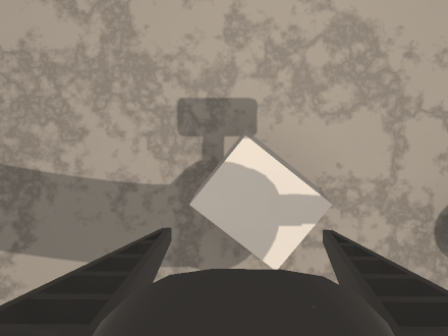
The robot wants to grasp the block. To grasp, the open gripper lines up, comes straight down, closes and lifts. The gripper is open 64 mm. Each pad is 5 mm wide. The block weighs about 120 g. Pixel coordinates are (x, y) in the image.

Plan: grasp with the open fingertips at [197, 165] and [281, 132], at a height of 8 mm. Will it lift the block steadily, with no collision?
No
